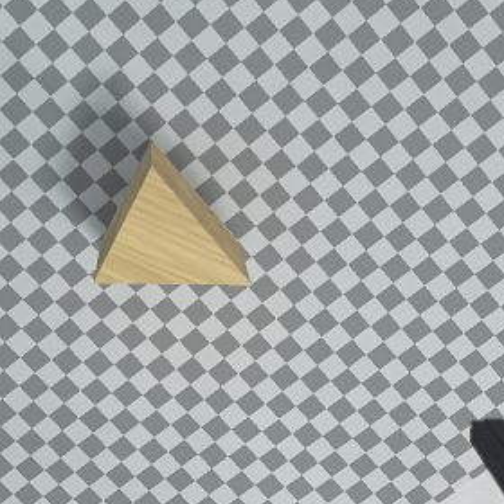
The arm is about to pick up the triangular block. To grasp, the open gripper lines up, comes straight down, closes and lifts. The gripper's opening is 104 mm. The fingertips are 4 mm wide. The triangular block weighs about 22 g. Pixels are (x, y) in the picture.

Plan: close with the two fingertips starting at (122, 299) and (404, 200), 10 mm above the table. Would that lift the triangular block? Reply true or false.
false
